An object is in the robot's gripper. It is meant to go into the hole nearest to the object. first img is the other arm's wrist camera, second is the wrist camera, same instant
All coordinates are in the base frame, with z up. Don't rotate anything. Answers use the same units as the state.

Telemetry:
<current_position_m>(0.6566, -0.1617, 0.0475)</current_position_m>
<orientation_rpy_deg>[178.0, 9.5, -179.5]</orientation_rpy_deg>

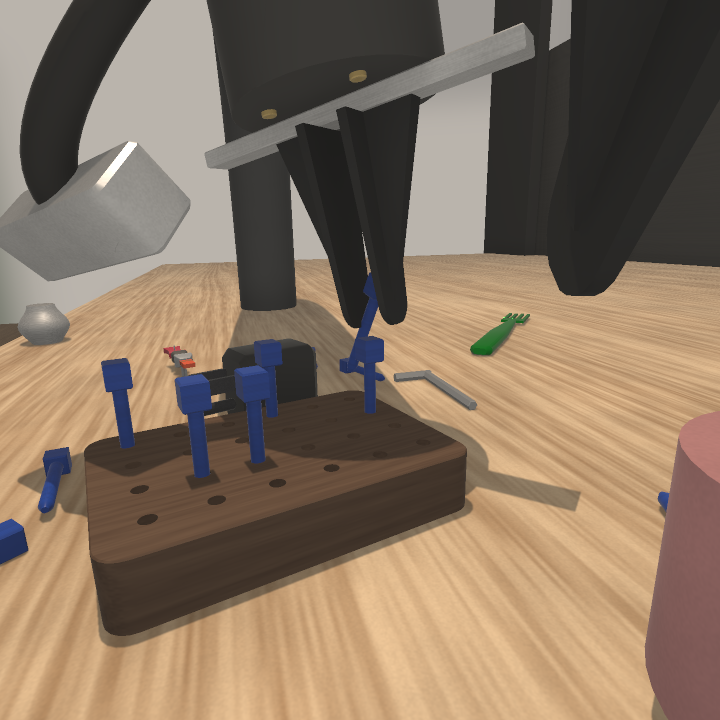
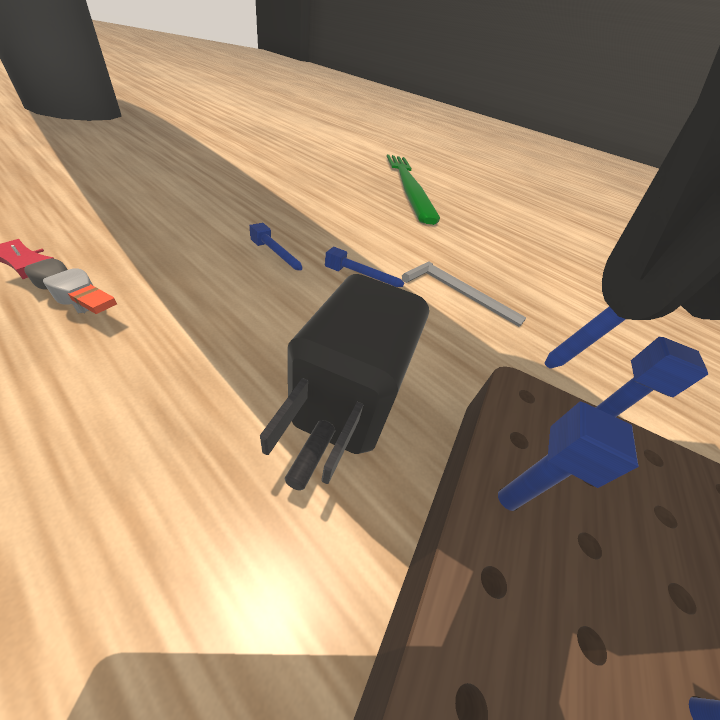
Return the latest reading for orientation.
[178.0, 9.5, -179.5]
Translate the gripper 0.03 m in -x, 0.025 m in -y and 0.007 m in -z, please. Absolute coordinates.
(0.6266, -0.1867, 0.0405)
